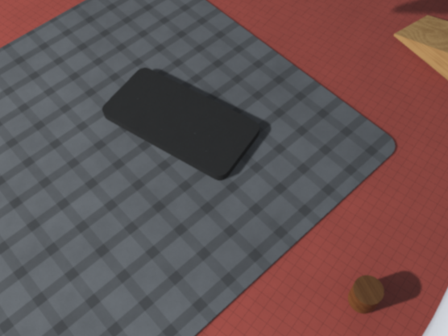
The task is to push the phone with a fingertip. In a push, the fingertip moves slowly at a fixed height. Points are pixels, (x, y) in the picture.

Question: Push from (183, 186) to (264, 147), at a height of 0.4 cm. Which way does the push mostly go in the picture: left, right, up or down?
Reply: right

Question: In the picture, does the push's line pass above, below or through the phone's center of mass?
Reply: Below it

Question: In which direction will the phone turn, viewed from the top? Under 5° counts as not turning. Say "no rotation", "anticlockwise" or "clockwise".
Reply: anticlockwise
